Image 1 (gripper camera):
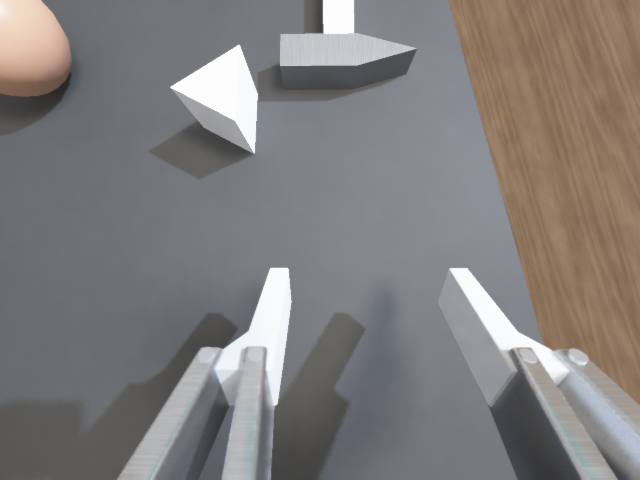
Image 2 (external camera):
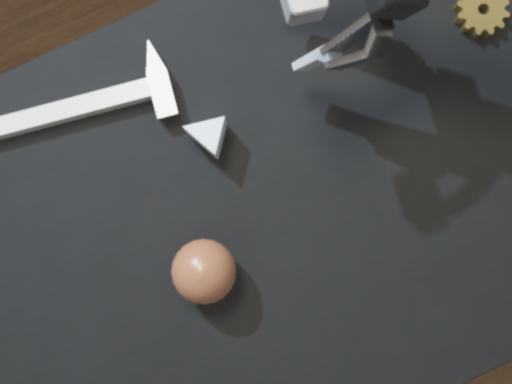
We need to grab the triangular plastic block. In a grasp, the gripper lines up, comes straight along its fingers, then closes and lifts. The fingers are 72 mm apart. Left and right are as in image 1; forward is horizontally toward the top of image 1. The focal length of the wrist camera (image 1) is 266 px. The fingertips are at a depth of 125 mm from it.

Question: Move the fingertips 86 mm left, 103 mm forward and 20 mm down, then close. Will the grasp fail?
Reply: No.

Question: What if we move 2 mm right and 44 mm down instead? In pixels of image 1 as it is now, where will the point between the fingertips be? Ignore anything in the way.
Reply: [358, 282]

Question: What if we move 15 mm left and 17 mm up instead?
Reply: [336, 288]

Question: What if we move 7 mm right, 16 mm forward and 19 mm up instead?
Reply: [390, 248]

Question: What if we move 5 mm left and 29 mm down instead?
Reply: [349, 283]

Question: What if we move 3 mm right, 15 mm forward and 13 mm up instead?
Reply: [377, 252]

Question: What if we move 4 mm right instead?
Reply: [375, 286]

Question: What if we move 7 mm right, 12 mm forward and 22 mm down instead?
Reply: [371, 262]
